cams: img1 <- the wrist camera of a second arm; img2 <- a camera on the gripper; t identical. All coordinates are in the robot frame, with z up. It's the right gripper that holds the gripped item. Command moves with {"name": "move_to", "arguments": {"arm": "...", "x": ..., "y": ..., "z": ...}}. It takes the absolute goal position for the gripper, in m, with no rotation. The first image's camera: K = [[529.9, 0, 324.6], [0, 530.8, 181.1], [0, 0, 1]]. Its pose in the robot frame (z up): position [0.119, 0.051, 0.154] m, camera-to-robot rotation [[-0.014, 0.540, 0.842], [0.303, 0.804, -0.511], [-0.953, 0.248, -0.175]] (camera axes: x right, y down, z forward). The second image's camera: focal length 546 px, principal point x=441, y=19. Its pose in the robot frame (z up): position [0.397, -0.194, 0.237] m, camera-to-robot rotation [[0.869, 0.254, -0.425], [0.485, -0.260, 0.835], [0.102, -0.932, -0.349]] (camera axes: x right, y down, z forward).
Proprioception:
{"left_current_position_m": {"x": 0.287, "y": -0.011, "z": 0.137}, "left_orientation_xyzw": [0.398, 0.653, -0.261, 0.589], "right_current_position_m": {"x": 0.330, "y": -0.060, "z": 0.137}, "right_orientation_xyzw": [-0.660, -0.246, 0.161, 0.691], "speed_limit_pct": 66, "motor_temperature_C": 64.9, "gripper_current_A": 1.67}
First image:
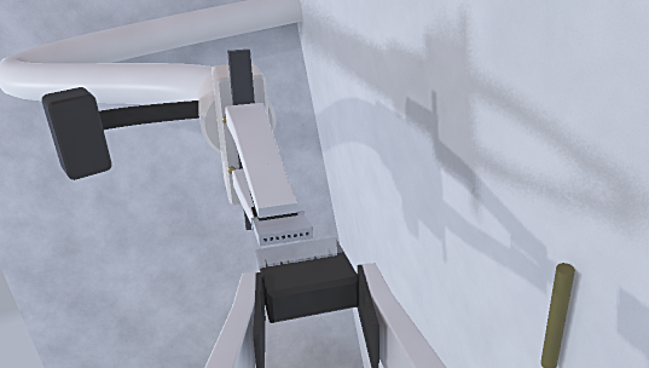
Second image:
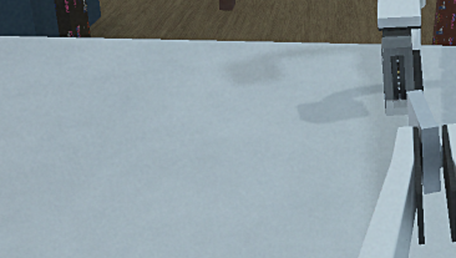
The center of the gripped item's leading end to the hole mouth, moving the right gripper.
{"name": "move_to", "arguments": {"arm": "right", "x": 0.310, "y": -0.041, "z": 0.137}}
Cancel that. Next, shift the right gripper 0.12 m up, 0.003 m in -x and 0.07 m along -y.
{"name": "move_to", "arguments": {"arm": "right", "x": 0.327, "y": -0.130, "z": 0.257}}
